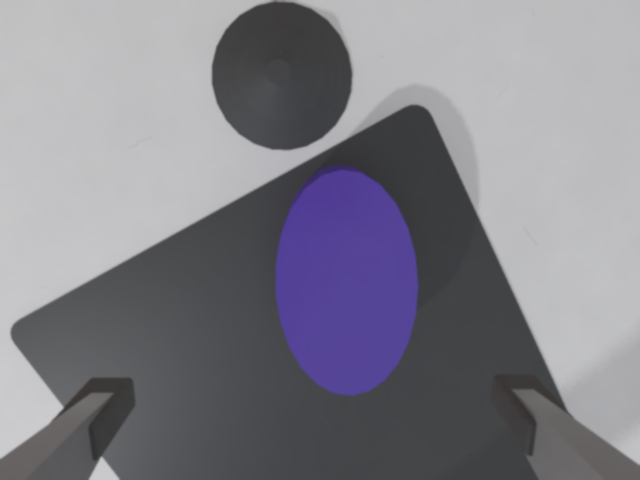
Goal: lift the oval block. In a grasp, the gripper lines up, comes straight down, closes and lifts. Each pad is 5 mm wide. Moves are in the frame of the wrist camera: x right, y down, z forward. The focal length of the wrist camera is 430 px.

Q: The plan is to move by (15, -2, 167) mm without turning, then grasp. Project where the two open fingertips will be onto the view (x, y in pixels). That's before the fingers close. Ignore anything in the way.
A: (274, 294) and (409, 294)

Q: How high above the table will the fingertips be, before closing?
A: 12 mm

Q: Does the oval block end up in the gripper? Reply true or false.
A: true

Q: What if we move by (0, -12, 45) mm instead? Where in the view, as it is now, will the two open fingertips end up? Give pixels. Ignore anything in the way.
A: (191, 309) and (439, 308)

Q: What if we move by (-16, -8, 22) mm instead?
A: (112, 337) and (406, 335)

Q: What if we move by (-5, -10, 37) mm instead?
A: (167, 320) and (428, 318)

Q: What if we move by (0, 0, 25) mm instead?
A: (171, 361) and (457, 359)
